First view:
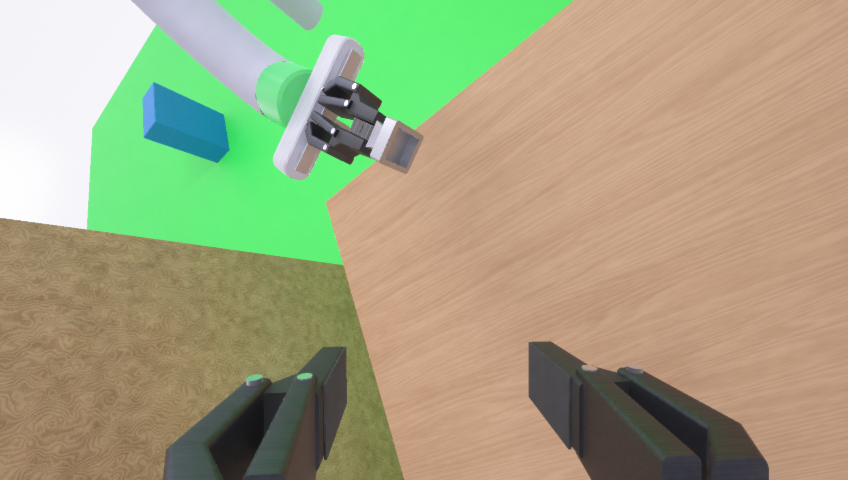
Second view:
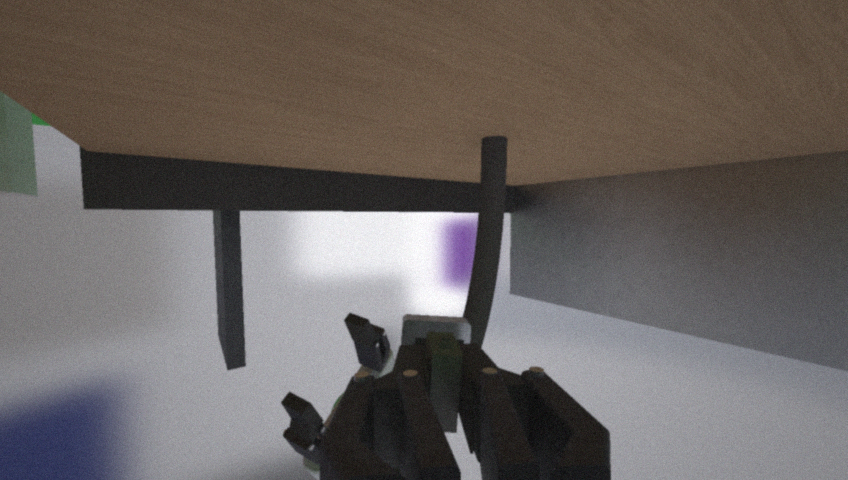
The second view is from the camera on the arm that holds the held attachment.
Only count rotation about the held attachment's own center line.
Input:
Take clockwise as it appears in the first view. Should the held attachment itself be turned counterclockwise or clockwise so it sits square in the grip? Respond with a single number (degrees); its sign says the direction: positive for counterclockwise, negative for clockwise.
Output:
-4

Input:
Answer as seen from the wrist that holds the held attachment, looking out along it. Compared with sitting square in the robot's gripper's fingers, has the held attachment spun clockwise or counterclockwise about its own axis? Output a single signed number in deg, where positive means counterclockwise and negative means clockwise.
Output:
-4

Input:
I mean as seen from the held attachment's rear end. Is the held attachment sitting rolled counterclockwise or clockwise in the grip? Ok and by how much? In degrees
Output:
4° clockwise
